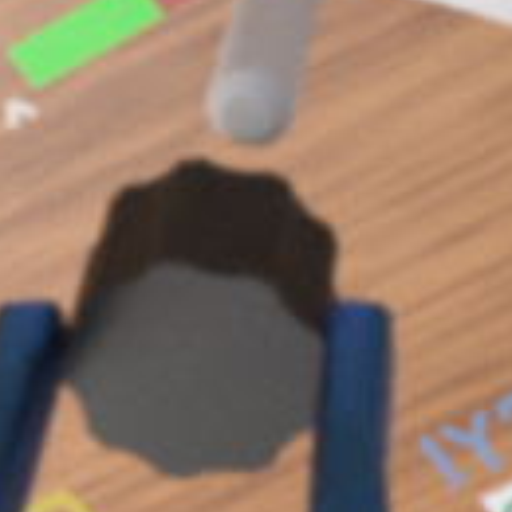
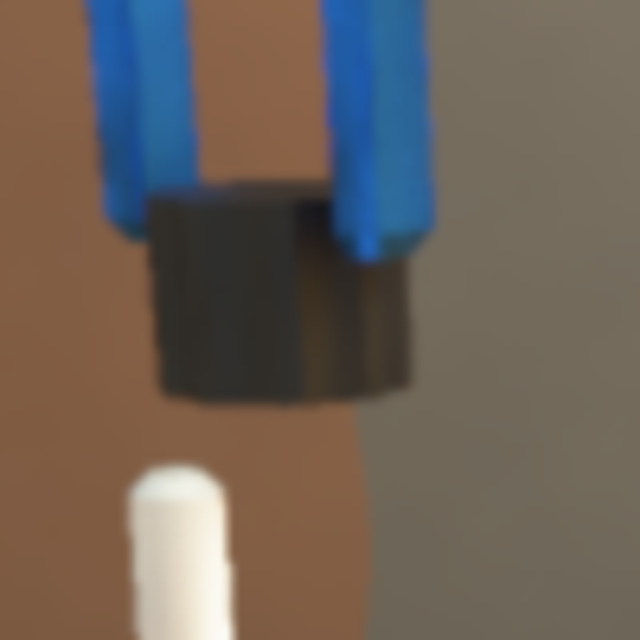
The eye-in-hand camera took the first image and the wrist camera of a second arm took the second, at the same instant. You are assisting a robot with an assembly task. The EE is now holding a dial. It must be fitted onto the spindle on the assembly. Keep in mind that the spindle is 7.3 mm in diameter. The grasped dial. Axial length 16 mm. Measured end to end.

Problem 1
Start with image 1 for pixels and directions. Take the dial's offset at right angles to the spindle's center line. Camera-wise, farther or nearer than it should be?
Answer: Farther
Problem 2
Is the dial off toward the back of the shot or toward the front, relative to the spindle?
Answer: Toward the back
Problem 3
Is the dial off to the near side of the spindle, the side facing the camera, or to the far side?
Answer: far
